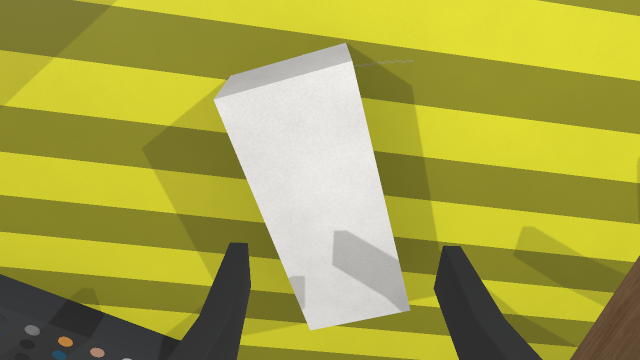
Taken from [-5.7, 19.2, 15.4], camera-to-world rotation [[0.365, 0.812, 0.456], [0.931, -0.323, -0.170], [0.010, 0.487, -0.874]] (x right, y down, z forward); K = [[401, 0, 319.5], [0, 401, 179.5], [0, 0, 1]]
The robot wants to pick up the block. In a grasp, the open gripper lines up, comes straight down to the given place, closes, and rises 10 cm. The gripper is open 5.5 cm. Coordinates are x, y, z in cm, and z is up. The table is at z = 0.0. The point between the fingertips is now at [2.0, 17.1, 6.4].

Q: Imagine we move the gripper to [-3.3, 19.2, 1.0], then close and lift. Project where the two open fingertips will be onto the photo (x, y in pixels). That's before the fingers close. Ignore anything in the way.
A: [260, 27] and [421, 31]

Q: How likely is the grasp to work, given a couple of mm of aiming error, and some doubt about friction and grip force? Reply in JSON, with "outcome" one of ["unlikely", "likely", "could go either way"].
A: {"outcome": "unlikely"}

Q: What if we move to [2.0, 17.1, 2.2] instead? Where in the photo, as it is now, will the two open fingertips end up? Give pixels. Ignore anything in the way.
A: [265, 190] and [408, 193]

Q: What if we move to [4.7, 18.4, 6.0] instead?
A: [326, 303] and [493, 305]

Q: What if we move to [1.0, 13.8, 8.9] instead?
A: [92, 345] and [323, 347]
